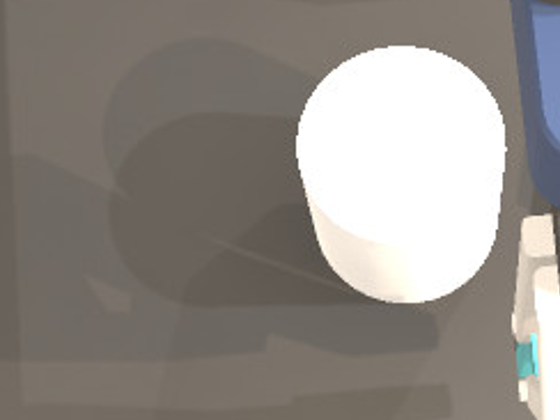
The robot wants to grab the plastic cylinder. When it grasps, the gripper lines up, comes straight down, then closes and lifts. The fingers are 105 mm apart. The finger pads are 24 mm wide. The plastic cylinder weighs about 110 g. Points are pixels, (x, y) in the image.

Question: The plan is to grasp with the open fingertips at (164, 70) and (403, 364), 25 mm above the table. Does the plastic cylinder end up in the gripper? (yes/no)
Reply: no
